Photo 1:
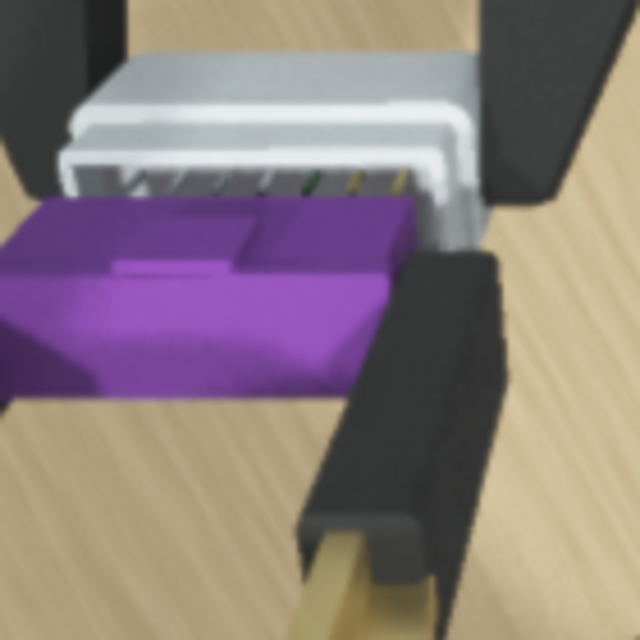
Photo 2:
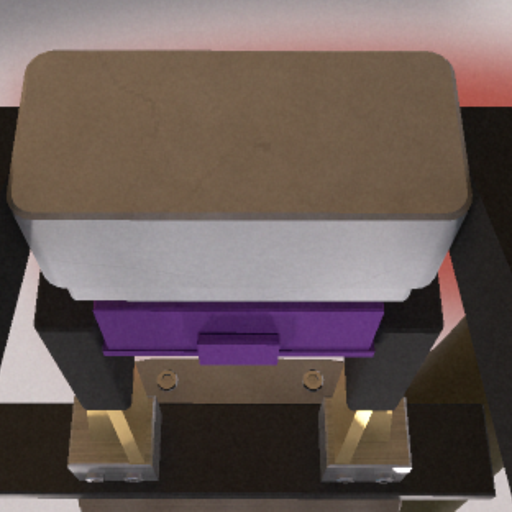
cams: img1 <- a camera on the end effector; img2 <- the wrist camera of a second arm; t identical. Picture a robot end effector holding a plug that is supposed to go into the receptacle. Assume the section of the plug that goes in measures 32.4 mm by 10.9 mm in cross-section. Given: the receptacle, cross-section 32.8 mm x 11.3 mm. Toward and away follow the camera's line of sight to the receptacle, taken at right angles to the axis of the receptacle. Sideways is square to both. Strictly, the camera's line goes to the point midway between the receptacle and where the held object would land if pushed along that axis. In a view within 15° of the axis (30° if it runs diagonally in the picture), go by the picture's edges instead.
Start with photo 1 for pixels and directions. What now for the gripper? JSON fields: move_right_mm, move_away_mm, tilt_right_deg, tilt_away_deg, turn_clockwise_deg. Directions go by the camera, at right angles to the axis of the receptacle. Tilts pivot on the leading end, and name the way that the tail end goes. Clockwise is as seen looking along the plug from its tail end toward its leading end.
{"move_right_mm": 0.1, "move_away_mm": -0.1, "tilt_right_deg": 0, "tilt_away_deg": 0, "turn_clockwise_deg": 0}

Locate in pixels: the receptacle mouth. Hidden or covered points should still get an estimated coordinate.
(259, 220)

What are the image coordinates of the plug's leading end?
(238, 251)

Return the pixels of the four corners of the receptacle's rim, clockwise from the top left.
(71, 165), (430, 162), (441, 274), (93, 276)

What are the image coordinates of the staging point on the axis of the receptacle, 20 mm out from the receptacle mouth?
(197, 320)

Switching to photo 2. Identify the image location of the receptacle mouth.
(239, 240)

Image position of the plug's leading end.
(238, 264)

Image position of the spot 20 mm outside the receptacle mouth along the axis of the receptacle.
(240, 304)

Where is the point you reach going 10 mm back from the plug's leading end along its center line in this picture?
(238, 295)

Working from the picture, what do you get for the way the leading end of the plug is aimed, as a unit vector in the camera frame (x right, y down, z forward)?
[0.00, -0.51, -0.86]

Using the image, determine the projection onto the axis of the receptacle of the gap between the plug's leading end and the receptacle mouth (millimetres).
6.7 mm

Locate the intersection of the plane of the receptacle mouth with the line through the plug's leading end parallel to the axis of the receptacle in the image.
(238, 240)

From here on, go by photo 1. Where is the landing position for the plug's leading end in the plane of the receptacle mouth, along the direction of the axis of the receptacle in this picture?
(257, 220)
